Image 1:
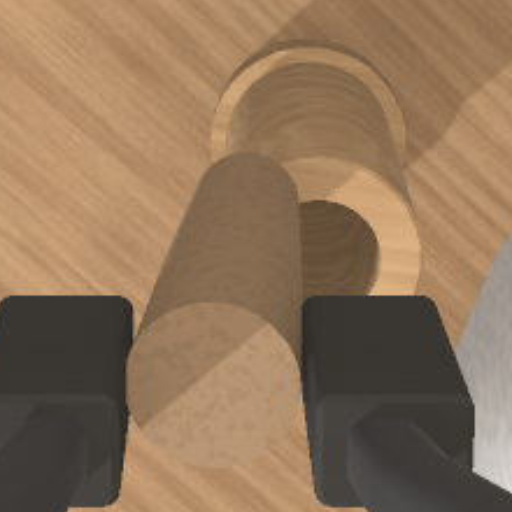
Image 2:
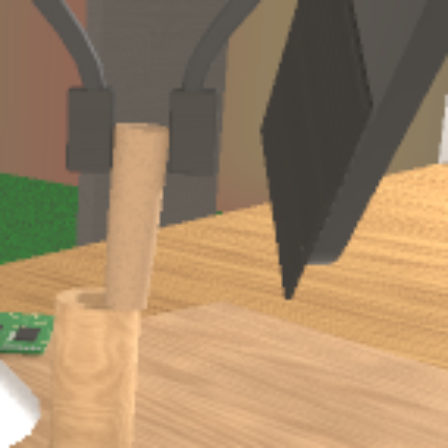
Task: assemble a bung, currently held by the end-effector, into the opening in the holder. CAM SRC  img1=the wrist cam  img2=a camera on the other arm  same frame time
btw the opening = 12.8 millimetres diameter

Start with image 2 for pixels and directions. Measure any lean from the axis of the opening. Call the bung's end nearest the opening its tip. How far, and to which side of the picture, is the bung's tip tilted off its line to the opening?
2° to the left
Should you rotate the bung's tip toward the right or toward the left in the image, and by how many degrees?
Toward the right, 2°
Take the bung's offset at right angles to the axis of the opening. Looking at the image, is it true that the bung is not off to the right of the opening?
No
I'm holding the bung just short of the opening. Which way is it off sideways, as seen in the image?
Right.
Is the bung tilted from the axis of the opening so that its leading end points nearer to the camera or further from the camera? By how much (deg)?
0 degrees
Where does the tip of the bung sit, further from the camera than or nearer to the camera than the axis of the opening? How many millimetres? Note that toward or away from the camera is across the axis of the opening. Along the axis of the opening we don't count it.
nearer, 6.8 mm
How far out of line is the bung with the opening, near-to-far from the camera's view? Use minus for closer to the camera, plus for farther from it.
-6.8 mm
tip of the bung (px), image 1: (246, 202)
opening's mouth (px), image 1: (318, 259)
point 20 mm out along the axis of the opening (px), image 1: (325, 337)
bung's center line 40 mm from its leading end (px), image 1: (215, 367)
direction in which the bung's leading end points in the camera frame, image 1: [0.08, -0.21, 0.97]
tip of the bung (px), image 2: (125, 304)
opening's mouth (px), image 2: (97, 298)
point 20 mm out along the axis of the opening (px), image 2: (101, 219)
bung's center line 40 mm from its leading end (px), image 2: (141, 140)
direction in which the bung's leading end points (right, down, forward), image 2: [-0.08, 0.96, 0.28]
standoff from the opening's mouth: 0.6 mm
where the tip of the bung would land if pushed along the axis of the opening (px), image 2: (124, 307)
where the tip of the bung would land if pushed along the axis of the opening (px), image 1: (246, 200)
